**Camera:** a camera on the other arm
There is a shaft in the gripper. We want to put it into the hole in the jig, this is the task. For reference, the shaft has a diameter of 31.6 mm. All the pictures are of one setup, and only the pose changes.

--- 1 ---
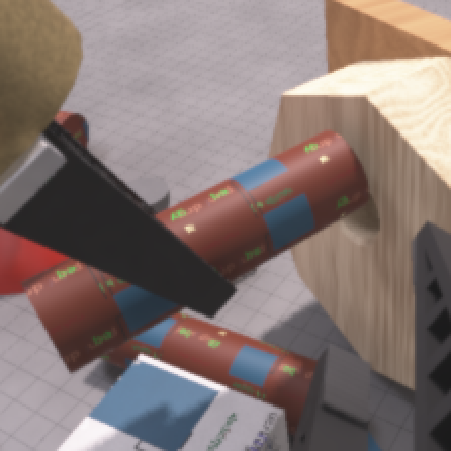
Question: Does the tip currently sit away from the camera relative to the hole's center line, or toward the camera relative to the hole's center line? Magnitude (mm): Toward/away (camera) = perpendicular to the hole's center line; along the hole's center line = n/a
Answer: 14.3 mm toward
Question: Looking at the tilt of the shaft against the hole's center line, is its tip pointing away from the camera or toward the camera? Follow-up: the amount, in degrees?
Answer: 6° toward
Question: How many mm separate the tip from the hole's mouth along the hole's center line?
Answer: 3.3 mm

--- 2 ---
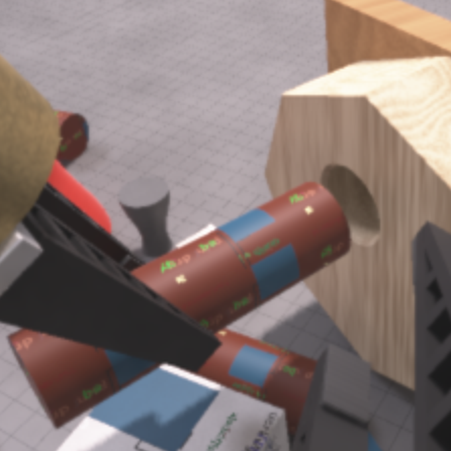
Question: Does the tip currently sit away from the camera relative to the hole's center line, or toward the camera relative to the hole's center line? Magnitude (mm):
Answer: 0.0 mm
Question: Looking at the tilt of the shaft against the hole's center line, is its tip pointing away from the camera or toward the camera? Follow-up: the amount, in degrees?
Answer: 0°
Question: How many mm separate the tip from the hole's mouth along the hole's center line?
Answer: 12.6 mm
